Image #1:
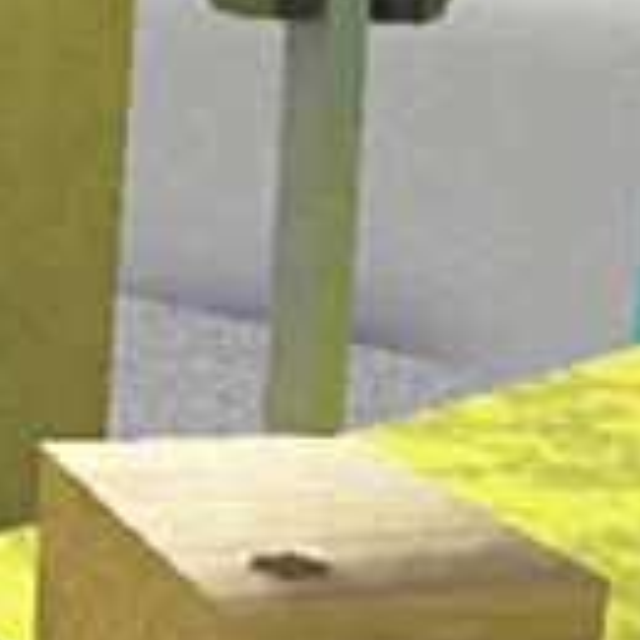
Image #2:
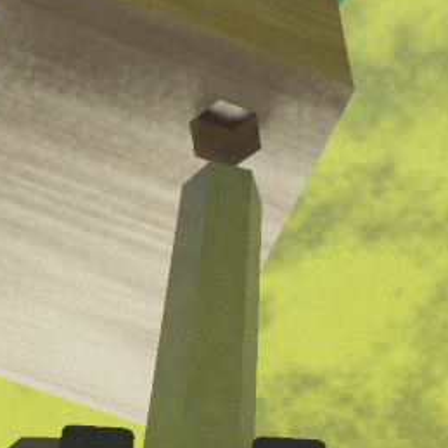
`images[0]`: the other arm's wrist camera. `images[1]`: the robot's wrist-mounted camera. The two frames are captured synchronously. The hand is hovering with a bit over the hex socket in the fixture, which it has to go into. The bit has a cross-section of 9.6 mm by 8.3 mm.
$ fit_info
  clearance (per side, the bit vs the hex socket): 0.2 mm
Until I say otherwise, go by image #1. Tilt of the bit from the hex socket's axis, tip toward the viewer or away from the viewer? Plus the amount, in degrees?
toward, 3°
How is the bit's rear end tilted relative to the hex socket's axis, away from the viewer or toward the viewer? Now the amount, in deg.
away, 3°
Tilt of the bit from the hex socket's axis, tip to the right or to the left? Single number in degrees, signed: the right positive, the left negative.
1
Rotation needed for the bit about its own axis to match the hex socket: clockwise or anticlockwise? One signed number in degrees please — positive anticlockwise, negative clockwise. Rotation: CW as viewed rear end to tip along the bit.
-7
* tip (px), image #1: (302, 431)
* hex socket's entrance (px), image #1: (289, 565)
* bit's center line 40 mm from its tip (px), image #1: (325, 49)
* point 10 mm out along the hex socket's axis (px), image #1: (298, 476)
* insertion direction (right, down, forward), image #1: [-0.06, 0.98, 0.20]
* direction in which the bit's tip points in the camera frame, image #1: [-0.05, 0.99, 0.15]
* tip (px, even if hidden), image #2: (222, 192)
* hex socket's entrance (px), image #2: (225, 135)
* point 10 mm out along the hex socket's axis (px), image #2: (223, 172)
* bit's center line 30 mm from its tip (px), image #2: (207, 362)
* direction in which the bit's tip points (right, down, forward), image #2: [0.11, -0.57, 0.81]
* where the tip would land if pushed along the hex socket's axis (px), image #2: (225, 135)
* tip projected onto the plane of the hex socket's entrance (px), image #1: (289, 565)
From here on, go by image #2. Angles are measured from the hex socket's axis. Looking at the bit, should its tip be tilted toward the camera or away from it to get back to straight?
away
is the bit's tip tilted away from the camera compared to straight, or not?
no
